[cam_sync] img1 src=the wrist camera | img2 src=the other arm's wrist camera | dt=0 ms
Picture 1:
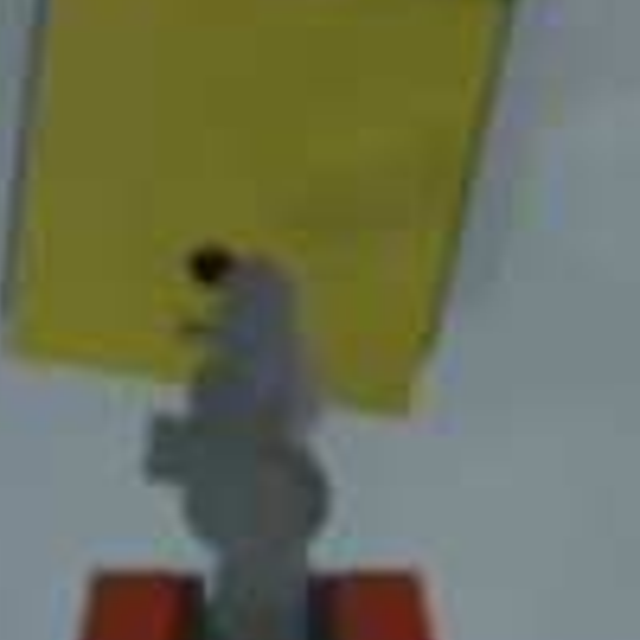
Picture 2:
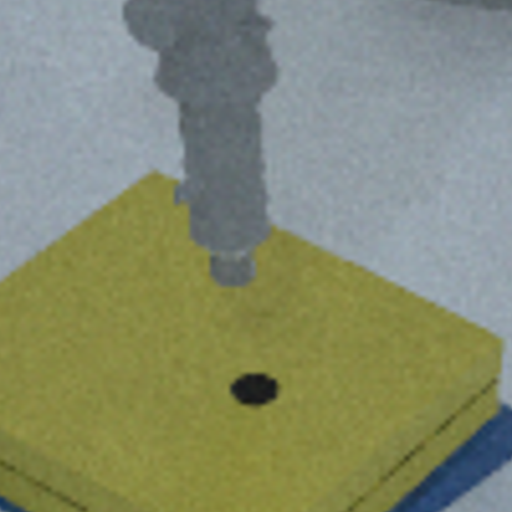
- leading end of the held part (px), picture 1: (255, 274)
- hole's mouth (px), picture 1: (213, 267)
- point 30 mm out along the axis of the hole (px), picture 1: (195, 426)
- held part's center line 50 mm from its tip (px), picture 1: (255, 559)
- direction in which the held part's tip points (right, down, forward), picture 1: [0.00, -0.38, 0.92]
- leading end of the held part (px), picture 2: (233, 275)
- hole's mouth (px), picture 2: (255, 389)
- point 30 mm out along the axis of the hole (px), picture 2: (249, 166)
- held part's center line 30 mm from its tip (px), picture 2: (212, 33)
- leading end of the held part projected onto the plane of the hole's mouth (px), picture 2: (235, 348)
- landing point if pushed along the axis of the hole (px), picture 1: (259, 225)
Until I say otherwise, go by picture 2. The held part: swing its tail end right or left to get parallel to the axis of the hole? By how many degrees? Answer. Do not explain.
right, 2 deg
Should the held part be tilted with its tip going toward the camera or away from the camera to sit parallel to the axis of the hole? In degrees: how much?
away, 4 deg
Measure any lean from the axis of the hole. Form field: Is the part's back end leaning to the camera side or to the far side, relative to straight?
The back end leans 4° to the far side.
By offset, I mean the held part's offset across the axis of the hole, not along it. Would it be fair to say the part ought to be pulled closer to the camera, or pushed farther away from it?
pulled
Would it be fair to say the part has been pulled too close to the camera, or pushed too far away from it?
pushed
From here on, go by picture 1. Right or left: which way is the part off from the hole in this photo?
It's off to the right.
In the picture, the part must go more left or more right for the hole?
More left
